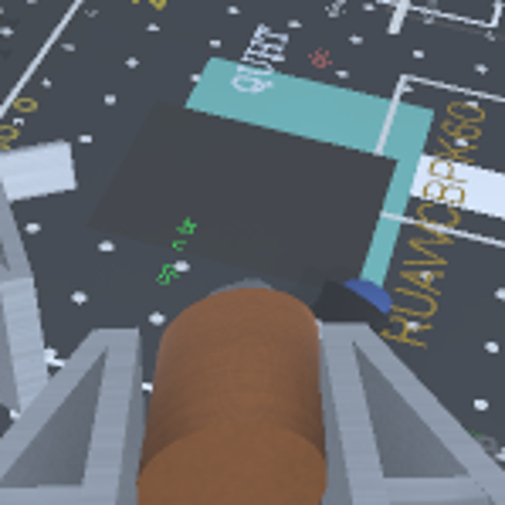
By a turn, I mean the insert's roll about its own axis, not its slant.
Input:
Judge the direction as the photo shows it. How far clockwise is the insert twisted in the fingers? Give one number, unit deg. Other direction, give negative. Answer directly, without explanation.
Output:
-18

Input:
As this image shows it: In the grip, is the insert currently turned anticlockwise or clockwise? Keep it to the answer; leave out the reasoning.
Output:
Anticlockwise

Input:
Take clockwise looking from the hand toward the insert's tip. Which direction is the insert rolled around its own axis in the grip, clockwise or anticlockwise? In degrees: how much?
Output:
18° anticlockwise

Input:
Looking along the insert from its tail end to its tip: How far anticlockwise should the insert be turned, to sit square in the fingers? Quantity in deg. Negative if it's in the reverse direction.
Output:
-18
